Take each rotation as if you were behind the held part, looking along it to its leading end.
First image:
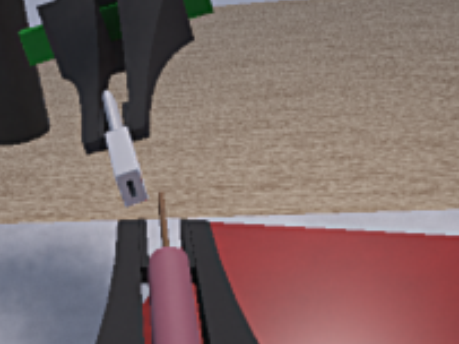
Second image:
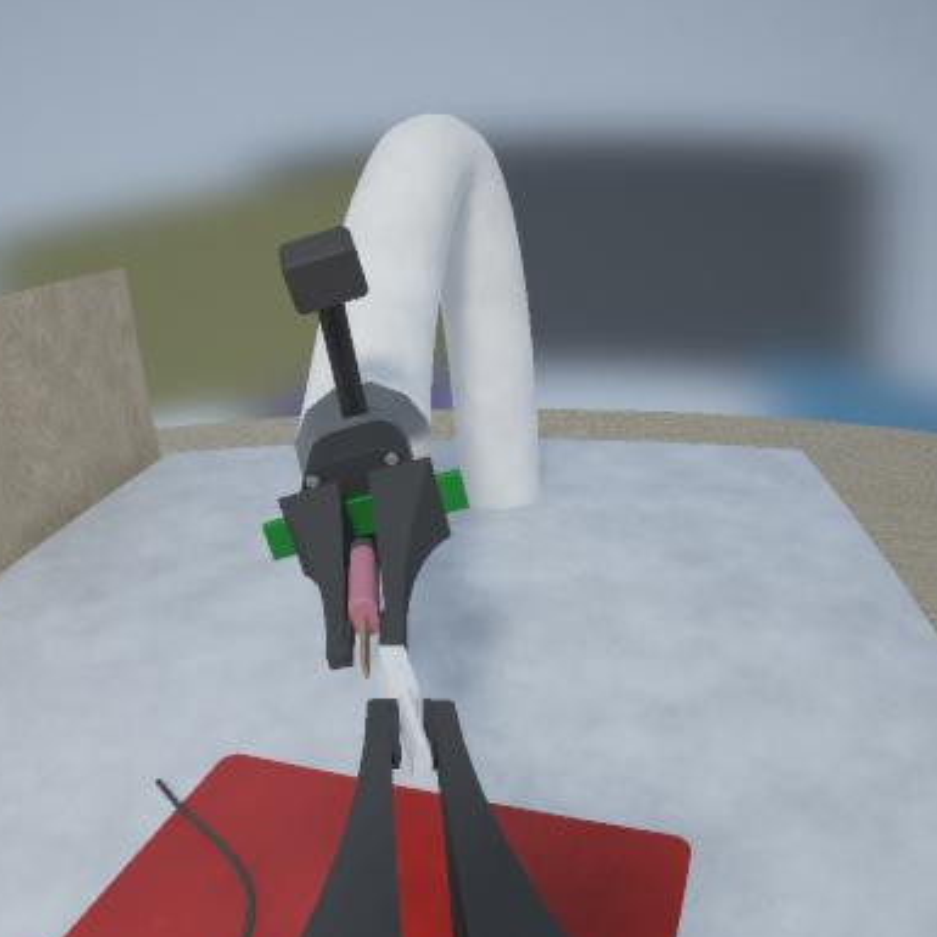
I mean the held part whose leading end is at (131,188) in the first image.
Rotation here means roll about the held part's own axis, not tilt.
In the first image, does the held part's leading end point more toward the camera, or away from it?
toward
